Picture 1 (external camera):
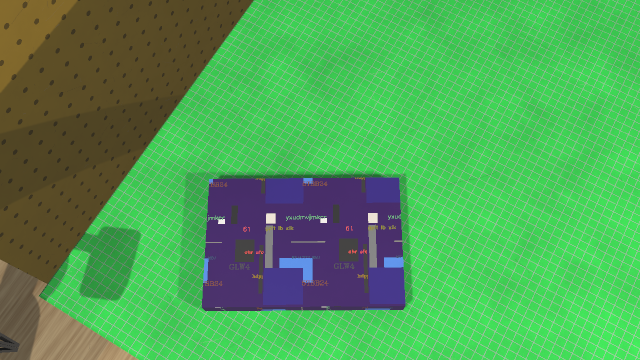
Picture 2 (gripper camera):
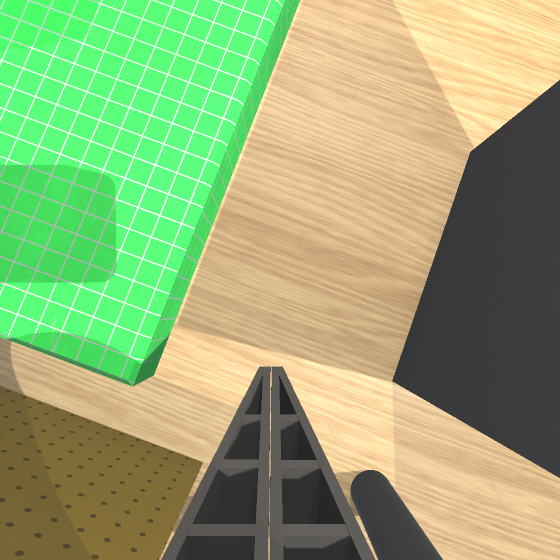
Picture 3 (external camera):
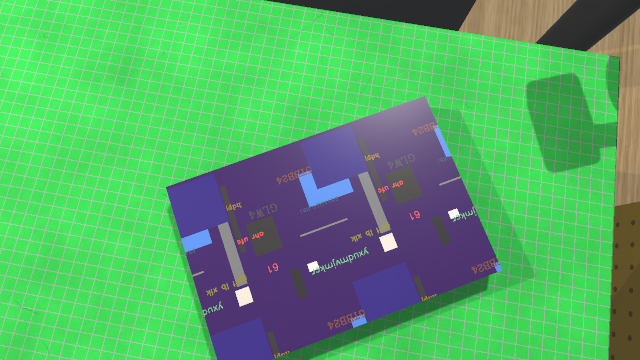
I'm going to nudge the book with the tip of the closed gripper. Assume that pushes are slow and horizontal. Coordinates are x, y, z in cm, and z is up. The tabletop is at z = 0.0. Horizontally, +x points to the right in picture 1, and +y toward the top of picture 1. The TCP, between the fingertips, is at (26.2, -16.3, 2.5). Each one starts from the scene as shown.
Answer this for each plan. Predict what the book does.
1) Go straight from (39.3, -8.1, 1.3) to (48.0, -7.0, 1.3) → It slides along with almost no turn.
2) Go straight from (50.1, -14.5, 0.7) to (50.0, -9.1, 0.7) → It slides, and turns clockwise by about 15° (seen from above).
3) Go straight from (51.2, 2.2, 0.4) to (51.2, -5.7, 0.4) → It slides along with almost no turn.
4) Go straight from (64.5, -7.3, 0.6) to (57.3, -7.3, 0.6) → It slides along with almost no turn.
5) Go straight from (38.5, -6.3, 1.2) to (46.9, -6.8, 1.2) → It slides along with almost no turn.
